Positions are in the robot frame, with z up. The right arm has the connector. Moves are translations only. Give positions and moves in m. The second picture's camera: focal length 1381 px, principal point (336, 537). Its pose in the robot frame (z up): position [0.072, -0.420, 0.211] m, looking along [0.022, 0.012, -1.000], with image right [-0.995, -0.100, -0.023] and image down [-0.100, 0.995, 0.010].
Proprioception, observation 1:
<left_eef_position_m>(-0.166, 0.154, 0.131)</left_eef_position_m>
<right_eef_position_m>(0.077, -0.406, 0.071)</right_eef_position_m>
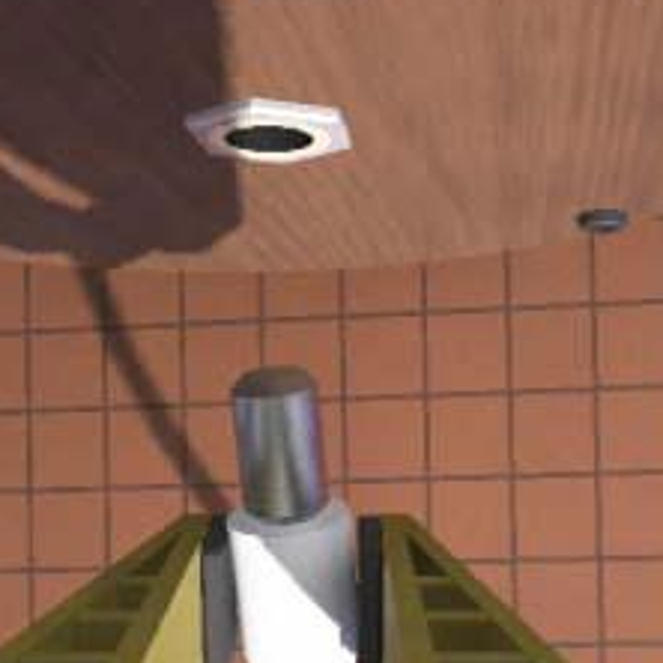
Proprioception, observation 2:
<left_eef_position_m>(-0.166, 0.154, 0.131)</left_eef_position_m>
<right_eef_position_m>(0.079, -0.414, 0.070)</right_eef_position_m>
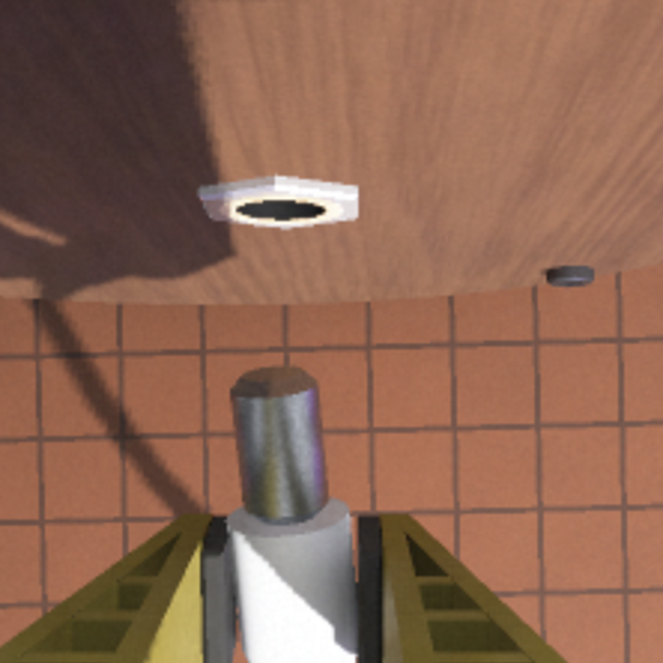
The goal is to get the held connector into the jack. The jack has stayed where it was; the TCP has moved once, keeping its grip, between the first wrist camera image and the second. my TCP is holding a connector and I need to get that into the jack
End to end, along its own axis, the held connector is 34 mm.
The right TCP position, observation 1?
(0.077, -0.406, 0.071)
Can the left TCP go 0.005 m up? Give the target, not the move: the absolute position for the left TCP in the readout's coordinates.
(-0.166, 0.154, 0.136)
